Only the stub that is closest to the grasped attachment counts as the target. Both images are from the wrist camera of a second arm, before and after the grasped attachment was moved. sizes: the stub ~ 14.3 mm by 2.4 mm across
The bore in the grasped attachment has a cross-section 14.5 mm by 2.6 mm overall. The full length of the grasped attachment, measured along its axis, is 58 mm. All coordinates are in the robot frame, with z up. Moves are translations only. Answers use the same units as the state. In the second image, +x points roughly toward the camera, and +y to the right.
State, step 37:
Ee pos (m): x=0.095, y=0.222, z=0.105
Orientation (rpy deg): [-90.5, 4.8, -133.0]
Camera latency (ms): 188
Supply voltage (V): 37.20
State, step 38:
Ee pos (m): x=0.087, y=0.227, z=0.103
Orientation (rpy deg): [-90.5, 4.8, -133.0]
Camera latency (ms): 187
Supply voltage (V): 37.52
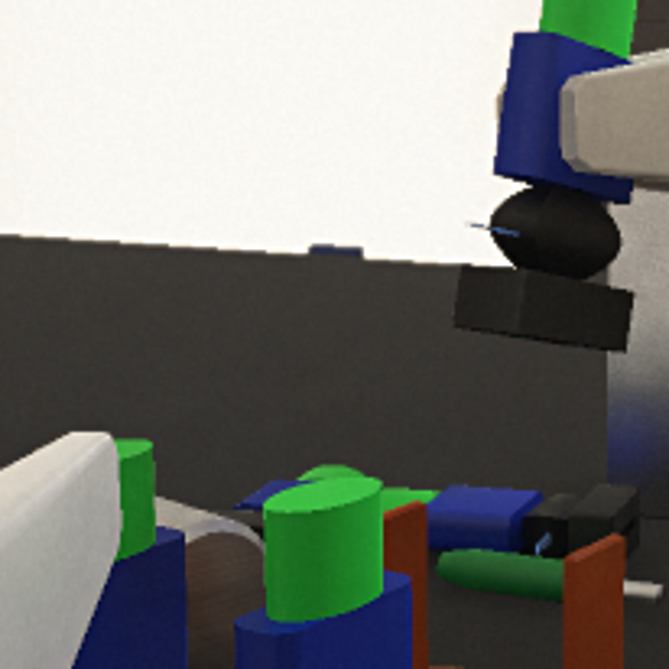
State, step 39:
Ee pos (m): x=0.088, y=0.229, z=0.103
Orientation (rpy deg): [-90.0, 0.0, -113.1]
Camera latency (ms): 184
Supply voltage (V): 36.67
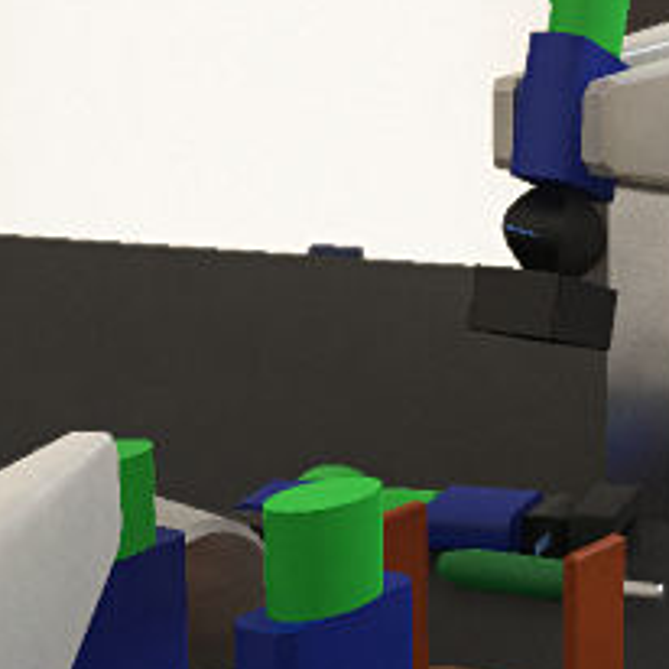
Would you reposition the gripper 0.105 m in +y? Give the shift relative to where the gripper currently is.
x=0.000, y=0.105, z=0.000
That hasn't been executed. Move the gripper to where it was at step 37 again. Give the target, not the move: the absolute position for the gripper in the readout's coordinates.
x=0.095, y=0.222, z=0.105
